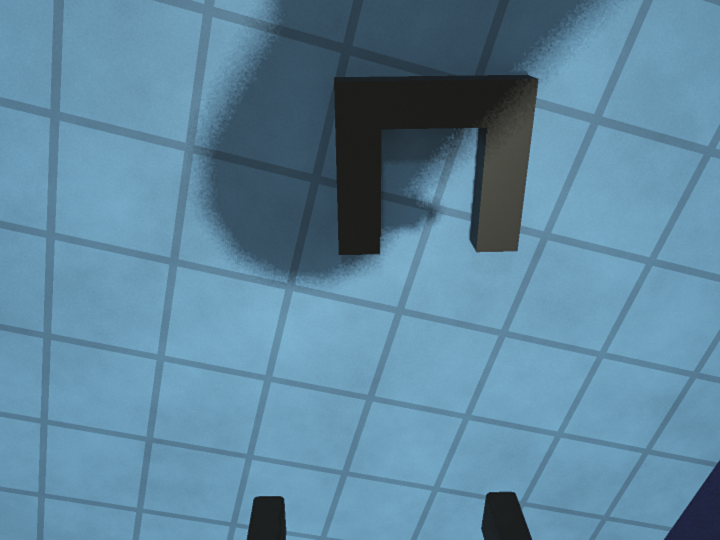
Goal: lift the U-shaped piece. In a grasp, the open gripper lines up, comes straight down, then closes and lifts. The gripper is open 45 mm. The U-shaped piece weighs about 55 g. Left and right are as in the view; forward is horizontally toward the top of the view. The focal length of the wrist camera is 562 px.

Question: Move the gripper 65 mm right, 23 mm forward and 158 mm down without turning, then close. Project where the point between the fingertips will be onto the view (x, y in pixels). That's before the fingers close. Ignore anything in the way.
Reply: [498, 195]

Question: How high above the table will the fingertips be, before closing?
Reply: 9 mm

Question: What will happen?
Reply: It's held firmly, and lifts cleanly.
